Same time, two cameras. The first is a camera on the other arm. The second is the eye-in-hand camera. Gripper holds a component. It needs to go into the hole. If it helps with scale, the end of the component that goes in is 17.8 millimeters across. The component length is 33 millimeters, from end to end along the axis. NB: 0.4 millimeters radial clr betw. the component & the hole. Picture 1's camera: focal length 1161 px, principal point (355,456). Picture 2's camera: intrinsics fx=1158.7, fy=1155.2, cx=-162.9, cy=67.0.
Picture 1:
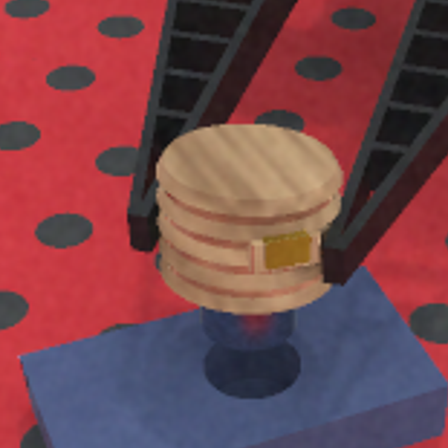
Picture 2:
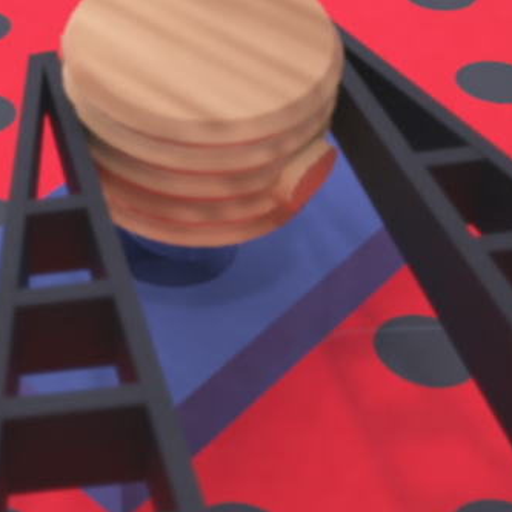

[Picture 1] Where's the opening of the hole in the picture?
(252,364)

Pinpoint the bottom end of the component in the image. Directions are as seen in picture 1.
(248,325)

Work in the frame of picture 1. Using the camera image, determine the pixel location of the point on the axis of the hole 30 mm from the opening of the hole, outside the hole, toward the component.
(246,236)

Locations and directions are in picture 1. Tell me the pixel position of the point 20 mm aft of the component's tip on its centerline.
(249,228)

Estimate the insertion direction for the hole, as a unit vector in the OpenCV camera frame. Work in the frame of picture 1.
[-0.04, 0.67, 0.74]

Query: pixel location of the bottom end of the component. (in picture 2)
(183,210)

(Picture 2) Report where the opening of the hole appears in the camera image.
(168,240)

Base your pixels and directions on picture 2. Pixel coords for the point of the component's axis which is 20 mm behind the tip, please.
(192,108)

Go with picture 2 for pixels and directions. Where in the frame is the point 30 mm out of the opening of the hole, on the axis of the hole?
(172,67)

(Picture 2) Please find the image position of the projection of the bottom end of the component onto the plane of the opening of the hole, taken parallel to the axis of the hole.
(182,250)

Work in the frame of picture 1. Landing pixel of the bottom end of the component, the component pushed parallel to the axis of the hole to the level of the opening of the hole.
(249,355)

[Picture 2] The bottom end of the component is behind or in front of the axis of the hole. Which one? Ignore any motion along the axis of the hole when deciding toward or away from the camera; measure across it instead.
in front

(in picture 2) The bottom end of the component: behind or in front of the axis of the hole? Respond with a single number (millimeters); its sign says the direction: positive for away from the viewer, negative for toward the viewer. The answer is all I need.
-2.0

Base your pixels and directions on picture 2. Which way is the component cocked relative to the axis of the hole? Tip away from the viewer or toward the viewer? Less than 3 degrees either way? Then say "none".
away

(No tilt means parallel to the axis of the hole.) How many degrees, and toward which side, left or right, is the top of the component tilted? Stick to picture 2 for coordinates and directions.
2.3 degrees, right

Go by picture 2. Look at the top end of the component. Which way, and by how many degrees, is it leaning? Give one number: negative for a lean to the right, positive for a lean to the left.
-2.3°

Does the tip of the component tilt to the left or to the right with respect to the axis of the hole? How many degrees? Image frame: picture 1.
left, 2.7 degrees
